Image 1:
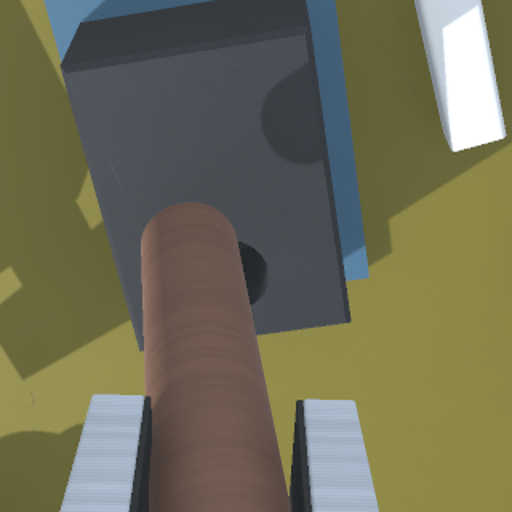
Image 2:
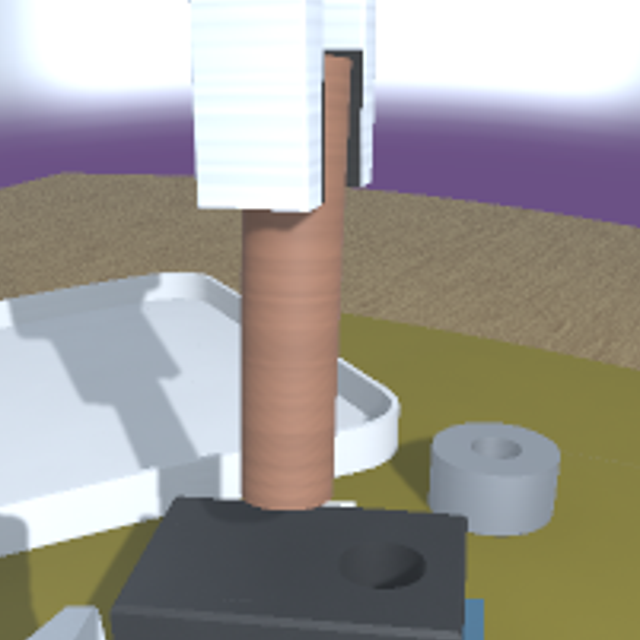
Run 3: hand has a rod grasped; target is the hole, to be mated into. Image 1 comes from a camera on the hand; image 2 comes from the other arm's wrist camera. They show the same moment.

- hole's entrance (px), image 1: [225, 276]
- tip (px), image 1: [189, 244]
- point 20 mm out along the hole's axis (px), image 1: [224, 329]
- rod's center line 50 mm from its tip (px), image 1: [208, 412]
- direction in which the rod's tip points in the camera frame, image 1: [-0.11, -0.50, 0.86]
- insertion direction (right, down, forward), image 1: [0.00, -0.51, 0.86]
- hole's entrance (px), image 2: [382, 564]
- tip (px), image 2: [286, 492]
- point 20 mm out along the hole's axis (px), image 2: [385, 481]
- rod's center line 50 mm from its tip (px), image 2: [292, 246]
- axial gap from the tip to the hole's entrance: 18 mm
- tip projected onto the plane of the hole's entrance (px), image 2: [288, 566]
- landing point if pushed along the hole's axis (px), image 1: [193, 201]
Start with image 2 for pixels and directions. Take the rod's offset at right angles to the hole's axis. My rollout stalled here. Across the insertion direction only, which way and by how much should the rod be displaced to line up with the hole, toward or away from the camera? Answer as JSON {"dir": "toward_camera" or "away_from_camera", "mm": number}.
{"dir": "away_from_camera", "mm": 1}
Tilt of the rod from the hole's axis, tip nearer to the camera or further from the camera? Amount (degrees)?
nearer, 6 deg
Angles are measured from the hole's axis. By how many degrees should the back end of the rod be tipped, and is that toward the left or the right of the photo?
2°, toward the left.
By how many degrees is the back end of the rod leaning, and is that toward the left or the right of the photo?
2°, toward the right.
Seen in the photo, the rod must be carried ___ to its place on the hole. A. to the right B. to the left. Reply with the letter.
A
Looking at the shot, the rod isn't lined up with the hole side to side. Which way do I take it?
Right
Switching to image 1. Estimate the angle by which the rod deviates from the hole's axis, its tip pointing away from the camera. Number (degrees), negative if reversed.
+1
